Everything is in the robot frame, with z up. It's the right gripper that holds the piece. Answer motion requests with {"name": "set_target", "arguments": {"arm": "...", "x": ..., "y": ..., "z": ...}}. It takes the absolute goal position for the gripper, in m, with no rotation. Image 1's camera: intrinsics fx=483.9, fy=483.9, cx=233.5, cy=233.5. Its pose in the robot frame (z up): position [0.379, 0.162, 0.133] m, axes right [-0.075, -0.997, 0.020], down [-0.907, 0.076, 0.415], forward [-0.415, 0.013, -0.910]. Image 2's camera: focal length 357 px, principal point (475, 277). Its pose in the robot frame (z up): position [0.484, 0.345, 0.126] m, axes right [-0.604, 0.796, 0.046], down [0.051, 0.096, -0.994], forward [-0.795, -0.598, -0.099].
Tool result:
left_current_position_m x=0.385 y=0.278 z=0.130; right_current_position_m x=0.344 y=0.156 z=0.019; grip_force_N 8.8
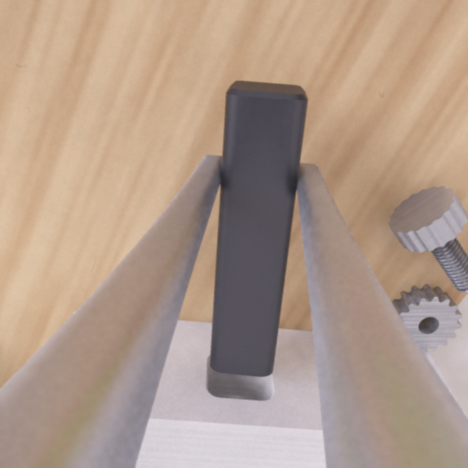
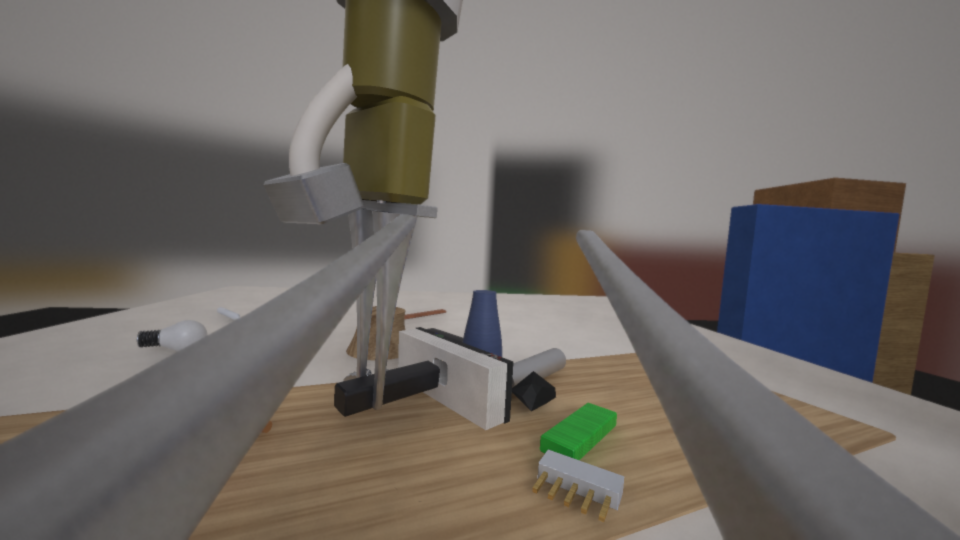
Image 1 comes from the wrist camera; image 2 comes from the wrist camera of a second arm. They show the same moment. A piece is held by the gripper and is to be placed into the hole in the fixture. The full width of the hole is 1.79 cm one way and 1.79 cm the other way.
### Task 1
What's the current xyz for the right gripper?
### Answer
x=0.344 y=0.156 z=0.019
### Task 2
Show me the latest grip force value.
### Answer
8.8 N
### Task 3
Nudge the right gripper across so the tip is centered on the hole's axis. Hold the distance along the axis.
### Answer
{"name": "set_target", "arguments": {"arm": "right", "x": 0.344, "y": 0.156, "z": 0.019}}
